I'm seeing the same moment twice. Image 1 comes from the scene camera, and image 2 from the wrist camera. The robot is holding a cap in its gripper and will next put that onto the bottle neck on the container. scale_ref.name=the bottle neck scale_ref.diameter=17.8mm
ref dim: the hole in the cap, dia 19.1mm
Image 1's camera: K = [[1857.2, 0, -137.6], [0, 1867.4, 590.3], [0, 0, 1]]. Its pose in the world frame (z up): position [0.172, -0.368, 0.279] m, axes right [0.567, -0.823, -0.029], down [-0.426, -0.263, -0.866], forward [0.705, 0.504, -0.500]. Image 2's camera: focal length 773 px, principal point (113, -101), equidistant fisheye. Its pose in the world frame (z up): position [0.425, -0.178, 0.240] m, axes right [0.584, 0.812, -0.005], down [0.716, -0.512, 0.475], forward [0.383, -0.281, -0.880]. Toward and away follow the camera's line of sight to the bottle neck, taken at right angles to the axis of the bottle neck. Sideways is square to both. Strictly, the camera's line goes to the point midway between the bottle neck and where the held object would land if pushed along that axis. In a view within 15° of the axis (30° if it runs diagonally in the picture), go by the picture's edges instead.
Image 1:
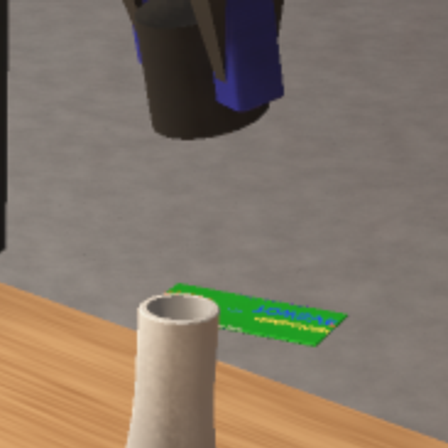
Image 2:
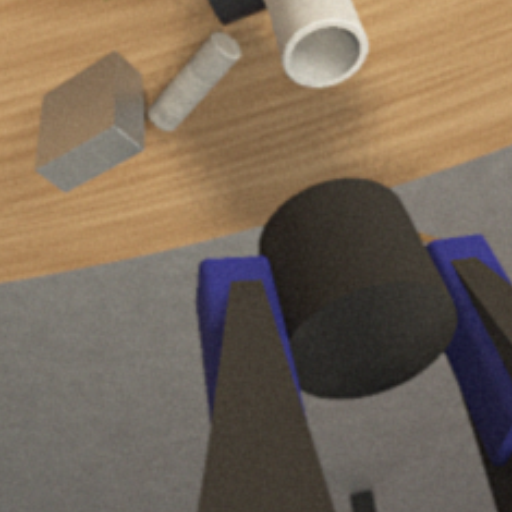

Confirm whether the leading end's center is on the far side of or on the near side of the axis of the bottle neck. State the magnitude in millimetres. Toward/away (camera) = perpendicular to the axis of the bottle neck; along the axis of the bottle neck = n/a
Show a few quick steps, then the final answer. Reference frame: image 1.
Image 1: leading end at (210, 115), bottle neck at (179, 307)
Image 2: leading end at (333, 237), bottle neck at (325, 55)
Let g be the gap along the axis, d the offset away from image 1's camera, and s the offset to the right in image 1
s ≈ 4.0 mm
In image 1 it looks 39.1 mm out along the axis: 0.93 g + 0.36 d = 39.1
In image 2 it looks -7.4 mm across the axis (right is positive): 0.61 d - 0.8 s = -7.4
Solving: g = 44.7 mm, d = -6.9 mm
Answer: Near side, 6.9 mm
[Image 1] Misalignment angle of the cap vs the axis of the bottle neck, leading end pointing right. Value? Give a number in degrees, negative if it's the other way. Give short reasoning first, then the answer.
Leading end at (210, 115)
10 mm back along its center line: (203, 68)
If it were straight, that would be at (213, 66)
The difference has a component of 9.7 px left
At about 4.99 px/mm, that's 9.7 / 4.99 = 1.9 mm
Its rear end leans asin(1.9 / 10) = 11° that way, so its leading end points right
Answer: 11
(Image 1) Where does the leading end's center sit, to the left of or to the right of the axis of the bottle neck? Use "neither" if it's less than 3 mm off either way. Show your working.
Leading end at (210, 115), bottle neck at (179, 307)
Gap along the axis ≈ 44.8 mm
Pushed straight on, it lands at (197, 320)
Its miss has a component of 18.6 px right
Scale that way ≈ 4.61 px/mm
Offset = 18.6 / 4.61 = 4.0 mm
Answer: Right
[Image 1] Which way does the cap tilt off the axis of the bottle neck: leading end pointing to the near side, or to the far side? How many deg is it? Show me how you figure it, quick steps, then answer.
Leading end at (210, 115)
10 mm back along its center line: (203, 68)
If it were straight, that would be at (213, 66)
The difference has a component of 1.3 px to the near side
At about 1.28 px/mm, that's 1.3 / 1.28 = 1.0 mm
Its rear end leans asin(1.0 / 10) = 6° that way, so its leading end points to the far side
Answer: Far side, 6 degrees
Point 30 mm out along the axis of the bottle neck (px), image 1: (187, 174)
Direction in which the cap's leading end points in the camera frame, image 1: [0.24, 0.80, 0.55]
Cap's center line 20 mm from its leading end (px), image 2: (366, 328)
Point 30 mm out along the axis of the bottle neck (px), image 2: (361, 165)
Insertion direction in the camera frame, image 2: [0.01, -0.48, 0.88]
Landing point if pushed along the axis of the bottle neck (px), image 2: (286, 56)
